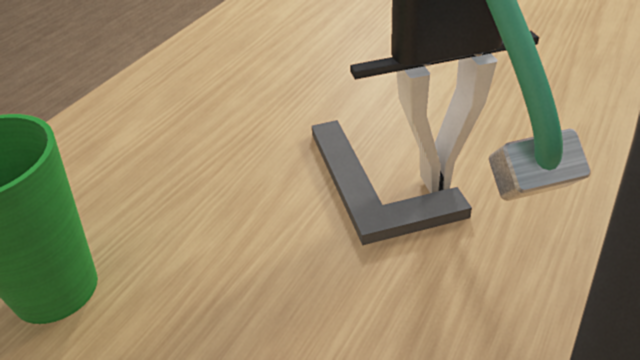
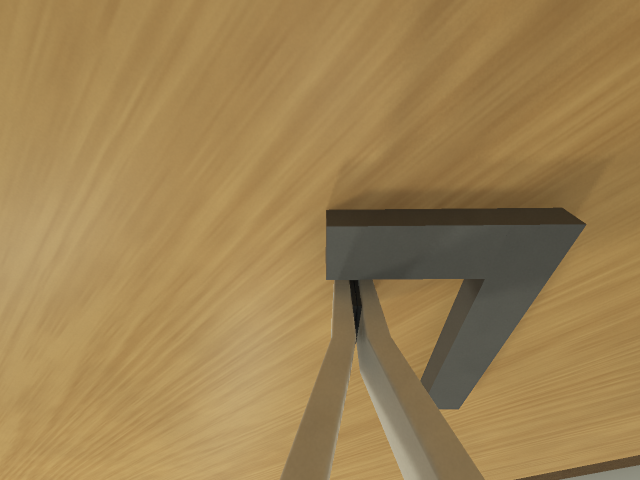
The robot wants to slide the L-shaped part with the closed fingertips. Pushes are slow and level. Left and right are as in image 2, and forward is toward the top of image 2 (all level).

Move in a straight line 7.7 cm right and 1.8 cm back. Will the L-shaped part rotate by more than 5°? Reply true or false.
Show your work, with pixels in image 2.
The push goes from (350, 296) to (516, 323).
In image 2, it goes mostly right.
The center of mass is at (456, 314).
The push's line passes through the center of mass.
Pushing right, through the center of mass, slides it with almost no turn.
Answer: false

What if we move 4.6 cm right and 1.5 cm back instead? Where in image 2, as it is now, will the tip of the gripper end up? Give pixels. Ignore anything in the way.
(450, 318)

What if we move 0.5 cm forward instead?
(351, 288)
